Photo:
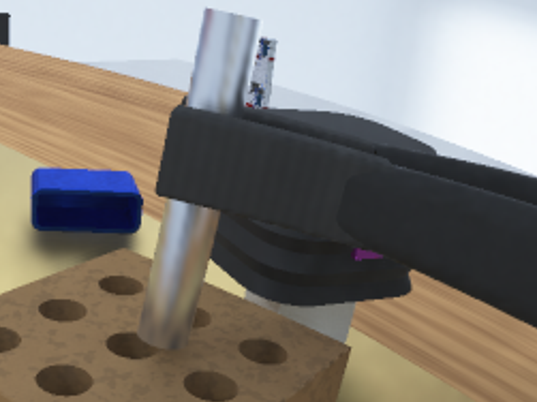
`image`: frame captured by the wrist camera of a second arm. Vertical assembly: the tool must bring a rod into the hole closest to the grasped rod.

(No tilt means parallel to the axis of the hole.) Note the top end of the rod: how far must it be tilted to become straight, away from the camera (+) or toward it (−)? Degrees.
-3.8°
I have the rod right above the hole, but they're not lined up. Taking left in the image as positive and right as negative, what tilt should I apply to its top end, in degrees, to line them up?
5.4°
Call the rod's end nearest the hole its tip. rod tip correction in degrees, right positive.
5.4
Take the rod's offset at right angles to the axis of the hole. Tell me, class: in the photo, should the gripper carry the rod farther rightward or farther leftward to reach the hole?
It should carry it farther leftward.
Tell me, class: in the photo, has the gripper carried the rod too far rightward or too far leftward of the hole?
It has carried it too far rightward.
